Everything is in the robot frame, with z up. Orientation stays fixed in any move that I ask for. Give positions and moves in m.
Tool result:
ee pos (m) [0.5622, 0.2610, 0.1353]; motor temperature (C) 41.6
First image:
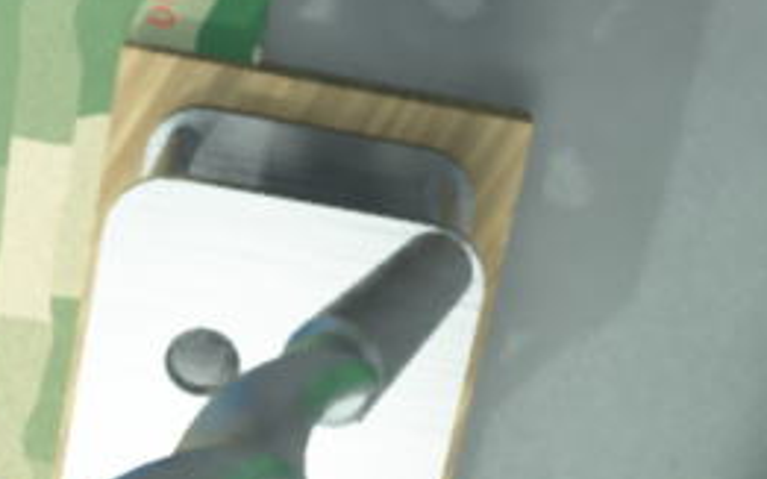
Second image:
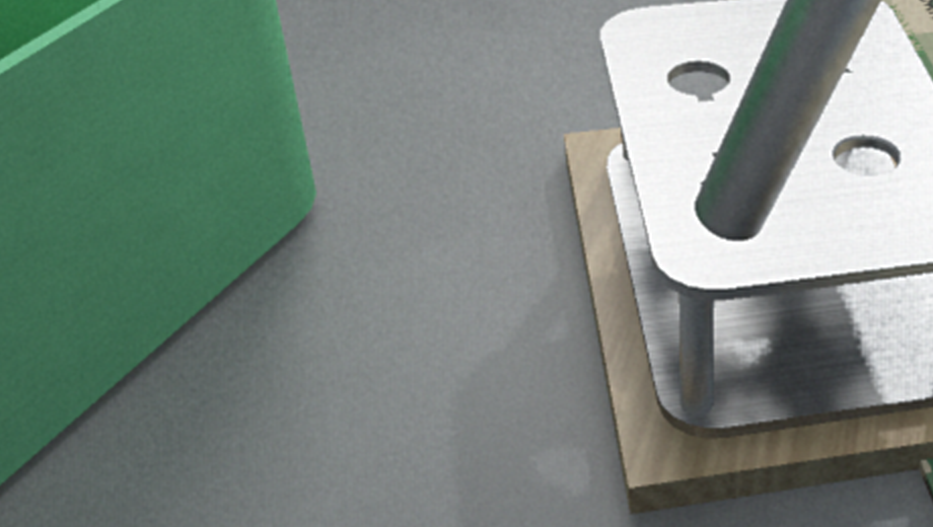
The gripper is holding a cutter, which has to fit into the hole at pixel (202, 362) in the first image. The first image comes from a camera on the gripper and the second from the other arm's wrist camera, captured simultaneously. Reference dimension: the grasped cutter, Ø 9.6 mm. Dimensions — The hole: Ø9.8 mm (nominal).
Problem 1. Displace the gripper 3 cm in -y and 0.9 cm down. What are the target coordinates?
[0.5622, 0.2310, 0.1263]

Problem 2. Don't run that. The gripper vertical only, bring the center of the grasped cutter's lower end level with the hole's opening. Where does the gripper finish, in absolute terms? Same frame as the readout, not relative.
[0.5622, 0.2610, 0.1229]
